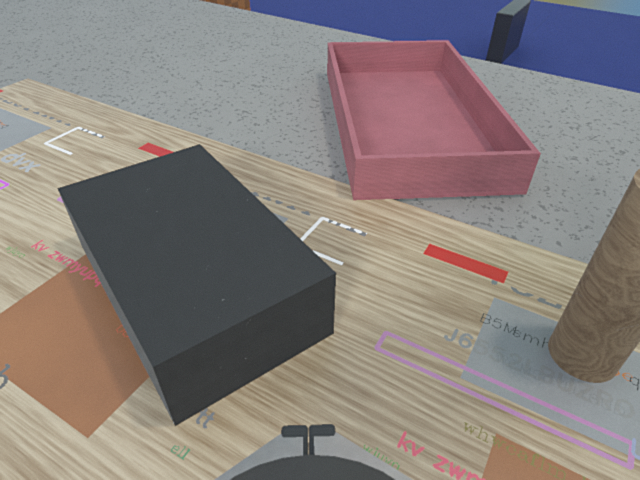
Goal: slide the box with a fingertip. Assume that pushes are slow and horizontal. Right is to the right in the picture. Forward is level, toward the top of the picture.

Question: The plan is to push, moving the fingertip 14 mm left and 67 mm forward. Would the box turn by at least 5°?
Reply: Yes.
